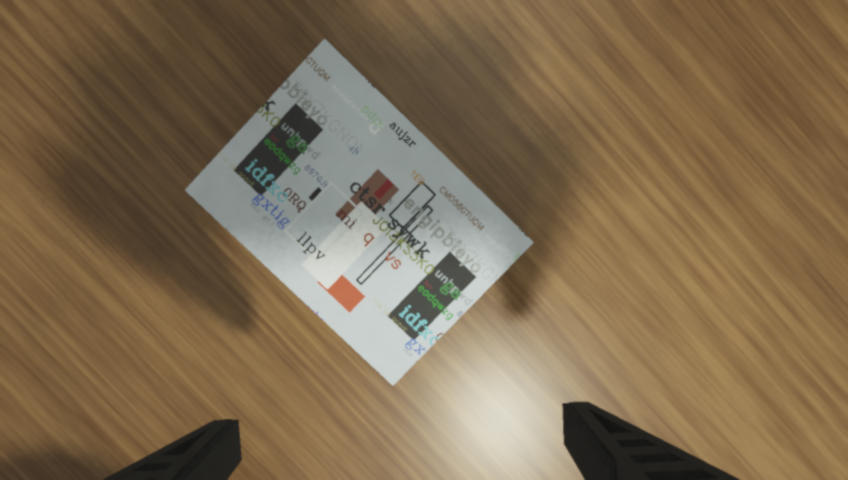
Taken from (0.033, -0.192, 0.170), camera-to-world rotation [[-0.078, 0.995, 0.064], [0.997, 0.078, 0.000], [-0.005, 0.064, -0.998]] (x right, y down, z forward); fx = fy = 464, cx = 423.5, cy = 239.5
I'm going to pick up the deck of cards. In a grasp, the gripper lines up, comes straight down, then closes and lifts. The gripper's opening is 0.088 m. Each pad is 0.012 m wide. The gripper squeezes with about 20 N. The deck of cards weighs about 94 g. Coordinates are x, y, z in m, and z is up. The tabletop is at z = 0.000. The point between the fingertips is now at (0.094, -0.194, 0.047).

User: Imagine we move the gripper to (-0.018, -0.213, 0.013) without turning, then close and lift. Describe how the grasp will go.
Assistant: It slips out as the fingers close.

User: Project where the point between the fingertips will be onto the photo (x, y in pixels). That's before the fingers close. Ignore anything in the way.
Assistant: (377, 52)

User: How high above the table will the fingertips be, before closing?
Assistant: 0.013 m
